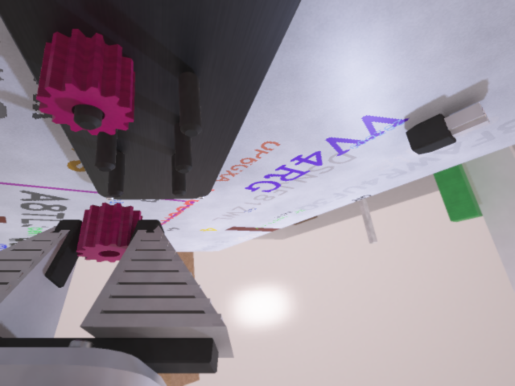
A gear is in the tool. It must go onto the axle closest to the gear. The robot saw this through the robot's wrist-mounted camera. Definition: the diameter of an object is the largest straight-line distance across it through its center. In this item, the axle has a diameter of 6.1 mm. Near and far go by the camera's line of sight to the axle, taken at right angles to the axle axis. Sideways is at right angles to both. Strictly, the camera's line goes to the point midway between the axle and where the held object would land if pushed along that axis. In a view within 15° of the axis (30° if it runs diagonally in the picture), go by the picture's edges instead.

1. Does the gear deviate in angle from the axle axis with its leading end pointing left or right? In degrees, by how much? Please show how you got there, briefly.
Leading end at x=114, y=214
10 mm back along its center line: x=111, y=237
If it were straight, that would be at x=113, y=239
The difference has a component of 2.0 px left
At about 2.87 px/mm, that's 2.0 / 2.87 = 0.7 mm
Its tail end leans asin(0.7 / 10) = 4° that way, so its leading end points right
Answer: right, 4°
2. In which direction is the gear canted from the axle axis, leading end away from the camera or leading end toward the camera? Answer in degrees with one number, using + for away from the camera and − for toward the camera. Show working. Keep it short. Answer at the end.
If it were straight, the gear would be seen about 74° from end-on
It's seen about 64° from end-on
Its tail end leans 74 - 64 = 10° toward the camera, so its leading end points away from the camera
Answer: 10
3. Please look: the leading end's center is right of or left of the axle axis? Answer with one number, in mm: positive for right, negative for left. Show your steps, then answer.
Leading end at x=114, y=214, axle at x=115, y=195
Gap along the axis ≈ 8.3 mm
Pushed straight on, it lands at x=115, y=195
Its miss has a component of 0.0 px right
Scale that way ≈ 2.69 px/mm
Offset = 0.0 / 2.69 = 0.0 mm
Answer: 0.0
